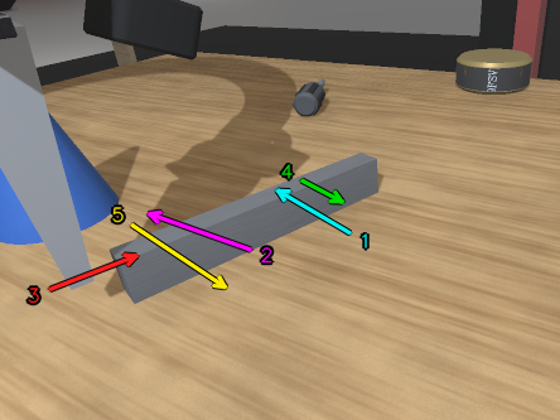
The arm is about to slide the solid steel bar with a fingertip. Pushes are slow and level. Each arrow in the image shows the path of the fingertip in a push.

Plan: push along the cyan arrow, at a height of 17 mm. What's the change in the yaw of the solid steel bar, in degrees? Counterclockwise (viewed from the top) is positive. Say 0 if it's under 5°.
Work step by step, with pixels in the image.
The push goes from (349, 232) to (278, 190).
In the image, it goes mostly left.
The center of mass is at (266, 216). Projected to the push's height, it's at (265, 210).
The push's line passes above the center of mass.
Pushing left, above the center of mass, turns it counterclockwise.
Answer: 20
